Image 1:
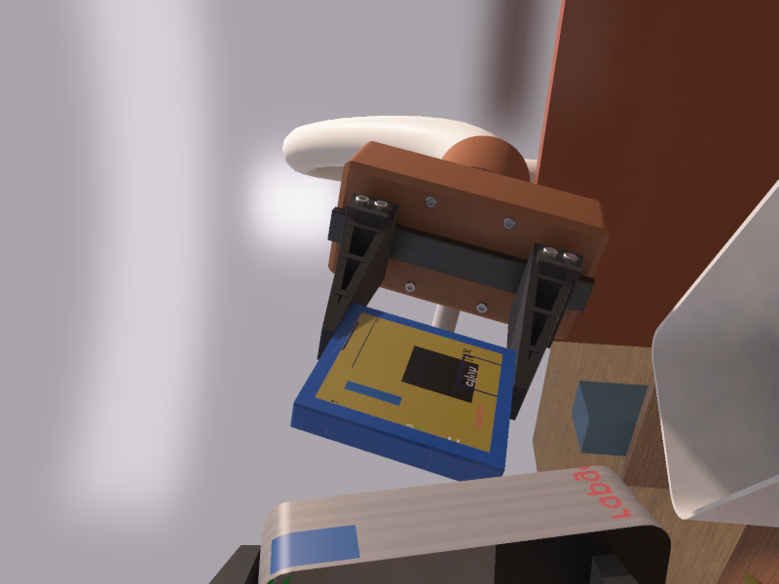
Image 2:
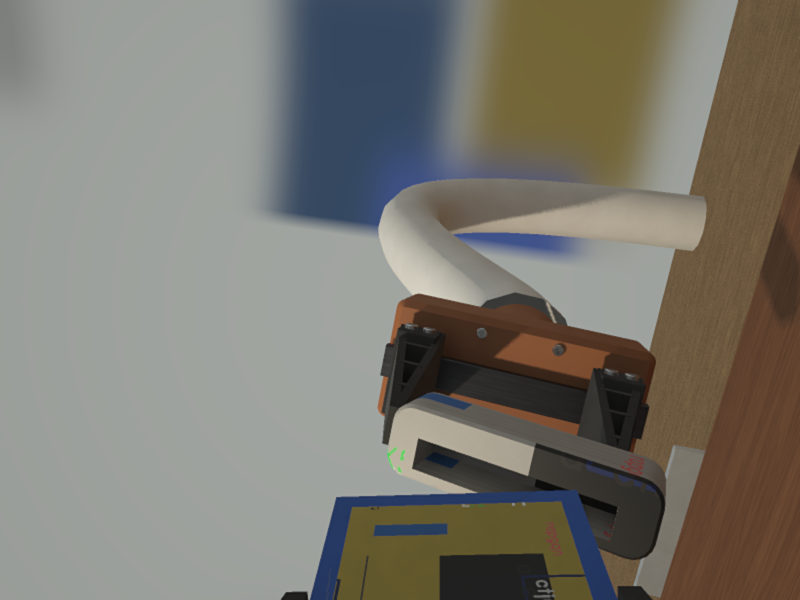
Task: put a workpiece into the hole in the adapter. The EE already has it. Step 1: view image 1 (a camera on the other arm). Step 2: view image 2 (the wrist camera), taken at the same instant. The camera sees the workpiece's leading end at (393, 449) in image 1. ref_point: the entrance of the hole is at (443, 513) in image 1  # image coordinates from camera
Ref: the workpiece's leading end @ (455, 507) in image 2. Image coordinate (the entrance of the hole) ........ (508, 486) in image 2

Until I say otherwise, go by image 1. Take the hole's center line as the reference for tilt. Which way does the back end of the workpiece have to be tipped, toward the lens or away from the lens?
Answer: Away from the lens
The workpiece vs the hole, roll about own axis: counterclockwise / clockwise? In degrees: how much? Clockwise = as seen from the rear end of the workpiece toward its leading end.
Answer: counterclockwise, 13°
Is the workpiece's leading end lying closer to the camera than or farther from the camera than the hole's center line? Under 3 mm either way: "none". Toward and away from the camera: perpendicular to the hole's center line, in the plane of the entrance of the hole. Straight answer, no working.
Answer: none
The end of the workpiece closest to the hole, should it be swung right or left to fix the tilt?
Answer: It should be swung right.
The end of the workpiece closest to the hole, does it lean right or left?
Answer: It leans left.
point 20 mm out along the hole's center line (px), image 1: (424, 460)
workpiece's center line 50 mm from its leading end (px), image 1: (427, 346)
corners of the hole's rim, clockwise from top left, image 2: (418, 438), (618, 507), (609, 541), (411, 468)
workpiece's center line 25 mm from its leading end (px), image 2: (459, 581)
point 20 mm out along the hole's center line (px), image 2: (489, 511)
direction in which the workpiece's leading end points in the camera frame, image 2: [0.05, -0.29, 0.96]
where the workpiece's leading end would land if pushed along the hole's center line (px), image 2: (488, 471)
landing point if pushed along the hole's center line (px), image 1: (415, 525)
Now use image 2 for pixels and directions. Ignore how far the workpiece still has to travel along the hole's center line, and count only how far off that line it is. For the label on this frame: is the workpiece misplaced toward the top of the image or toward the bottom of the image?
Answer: Top
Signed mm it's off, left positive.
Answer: 5.7 mm
